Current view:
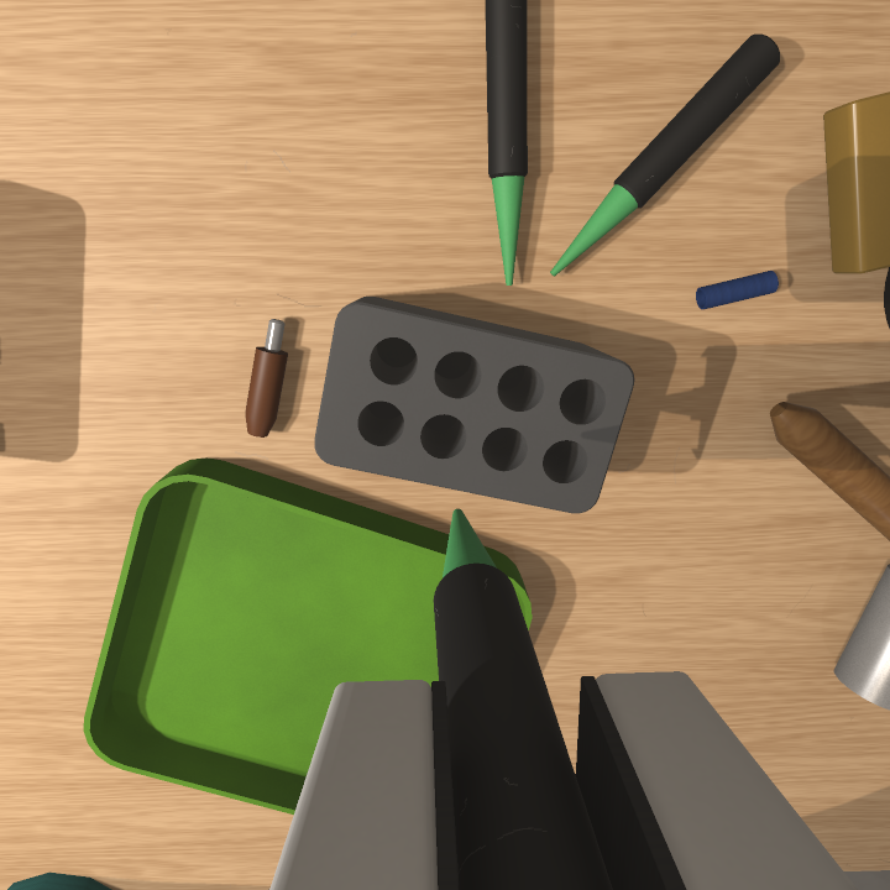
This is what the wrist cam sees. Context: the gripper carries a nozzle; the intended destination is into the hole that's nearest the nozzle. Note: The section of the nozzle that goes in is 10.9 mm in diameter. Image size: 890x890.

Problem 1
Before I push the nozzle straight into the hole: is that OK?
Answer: Yes. It's lined up and straight, so slide it straight in.
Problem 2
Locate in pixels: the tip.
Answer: (457,513)
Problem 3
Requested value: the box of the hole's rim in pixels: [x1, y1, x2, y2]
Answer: [420, 414, 466, 458]
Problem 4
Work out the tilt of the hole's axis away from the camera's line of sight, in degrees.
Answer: 15
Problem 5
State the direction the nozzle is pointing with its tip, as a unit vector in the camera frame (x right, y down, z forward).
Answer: [-0.03, -0.27, 0.96]
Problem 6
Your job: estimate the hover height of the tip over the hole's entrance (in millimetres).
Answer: 61.7
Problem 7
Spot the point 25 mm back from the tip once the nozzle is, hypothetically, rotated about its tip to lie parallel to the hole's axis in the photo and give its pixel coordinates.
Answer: (467,569)
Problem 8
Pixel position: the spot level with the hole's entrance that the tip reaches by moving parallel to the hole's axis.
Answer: (444,436)
